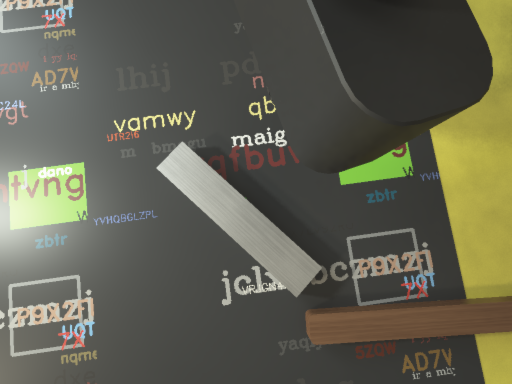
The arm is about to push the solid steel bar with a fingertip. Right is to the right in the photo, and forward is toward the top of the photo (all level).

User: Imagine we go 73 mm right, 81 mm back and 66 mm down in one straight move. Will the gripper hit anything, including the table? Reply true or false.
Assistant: false
